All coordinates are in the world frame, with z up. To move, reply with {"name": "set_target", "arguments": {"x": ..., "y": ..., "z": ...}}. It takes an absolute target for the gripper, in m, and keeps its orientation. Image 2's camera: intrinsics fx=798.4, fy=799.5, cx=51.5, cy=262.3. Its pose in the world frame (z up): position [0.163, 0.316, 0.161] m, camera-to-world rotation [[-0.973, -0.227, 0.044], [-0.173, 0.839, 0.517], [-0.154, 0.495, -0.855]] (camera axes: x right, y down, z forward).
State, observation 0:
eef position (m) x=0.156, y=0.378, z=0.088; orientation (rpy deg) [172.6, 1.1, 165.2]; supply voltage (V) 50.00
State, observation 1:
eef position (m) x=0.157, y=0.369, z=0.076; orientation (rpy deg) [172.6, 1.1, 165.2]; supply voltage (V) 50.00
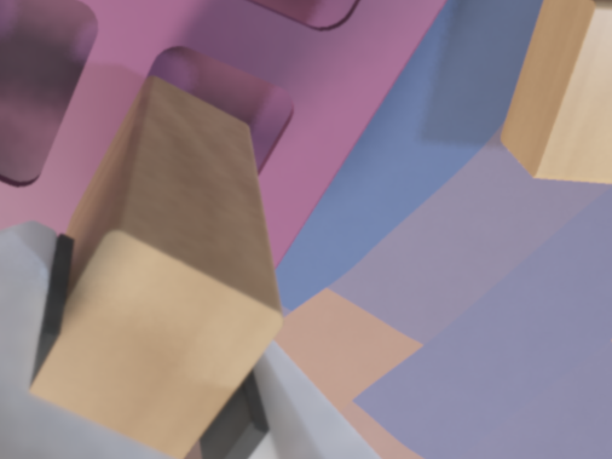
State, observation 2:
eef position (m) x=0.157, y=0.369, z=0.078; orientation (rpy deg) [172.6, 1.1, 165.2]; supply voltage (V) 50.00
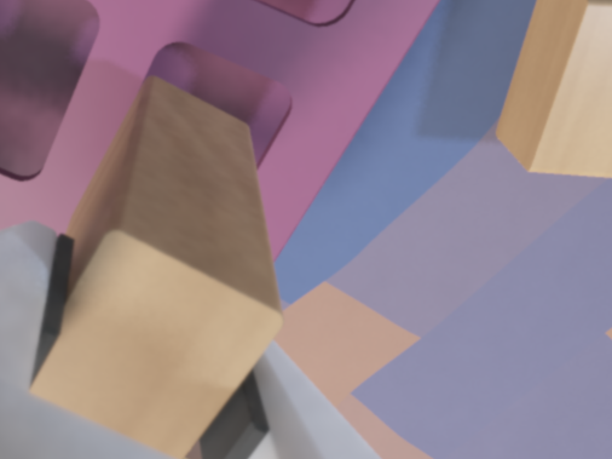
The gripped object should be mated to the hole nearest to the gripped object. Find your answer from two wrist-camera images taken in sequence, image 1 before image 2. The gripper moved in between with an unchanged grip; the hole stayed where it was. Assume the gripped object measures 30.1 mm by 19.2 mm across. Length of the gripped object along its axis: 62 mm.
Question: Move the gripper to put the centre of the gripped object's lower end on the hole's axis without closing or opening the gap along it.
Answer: {"name": "set_target", "arguments": {"x": 0.152, "y": 0.368, "z": 0.078}}
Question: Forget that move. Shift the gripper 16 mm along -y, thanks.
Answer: {"name": "set_target", "arguments": {"x": 0.157, "y": 0.353, "z": 0.078}}
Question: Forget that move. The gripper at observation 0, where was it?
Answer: x=0.156, y=0.378, z=0.088
